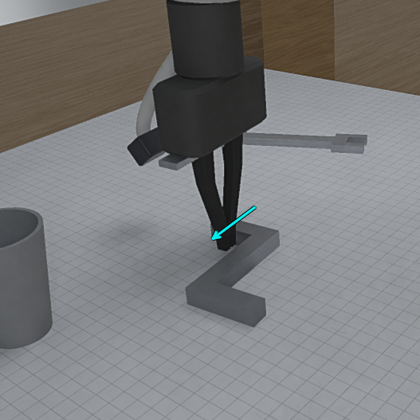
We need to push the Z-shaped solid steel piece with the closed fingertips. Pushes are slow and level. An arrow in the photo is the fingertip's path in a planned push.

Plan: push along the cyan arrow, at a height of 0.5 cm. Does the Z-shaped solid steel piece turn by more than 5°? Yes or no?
Yes
